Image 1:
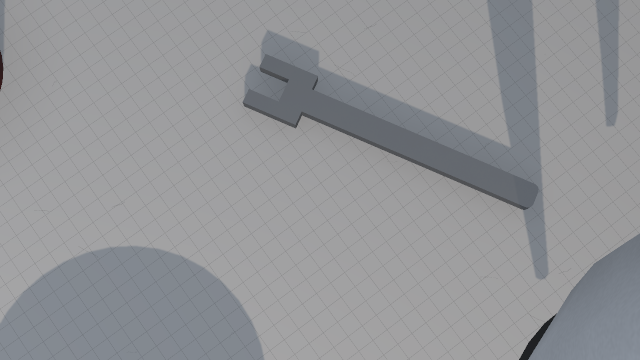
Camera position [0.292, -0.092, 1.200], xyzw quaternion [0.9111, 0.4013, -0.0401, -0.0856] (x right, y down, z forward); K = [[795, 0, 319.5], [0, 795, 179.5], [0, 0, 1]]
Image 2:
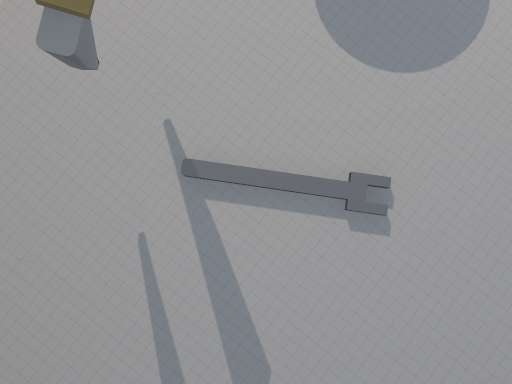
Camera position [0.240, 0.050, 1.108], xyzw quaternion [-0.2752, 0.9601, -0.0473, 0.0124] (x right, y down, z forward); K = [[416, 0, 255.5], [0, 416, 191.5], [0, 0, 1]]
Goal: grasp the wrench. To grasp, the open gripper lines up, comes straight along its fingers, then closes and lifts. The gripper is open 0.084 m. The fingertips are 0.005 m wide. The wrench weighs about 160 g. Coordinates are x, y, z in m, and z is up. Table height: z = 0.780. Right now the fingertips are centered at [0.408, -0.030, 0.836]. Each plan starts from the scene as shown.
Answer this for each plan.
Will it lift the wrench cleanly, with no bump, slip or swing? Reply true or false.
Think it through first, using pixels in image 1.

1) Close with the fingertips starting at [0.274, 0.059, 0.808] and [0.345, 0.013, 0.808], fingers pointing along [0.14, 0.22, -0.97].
Open fingertips: [517, 102] and [553, 265]
Their height above the table: 0.028 m
Way in: clear.
Between the pads: nothing. They close 0.020 m short of it.
Answer: false

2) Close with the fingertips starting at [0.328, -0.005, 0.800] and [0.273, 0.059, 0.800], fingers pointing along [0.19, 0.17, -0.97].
Open fingertips: [501, 265] and [512, 105]
Their height above the table: 0.020 m
Way in: clear.
Between the pads: nothing. They close 0.012 m short of it.
Answer: false
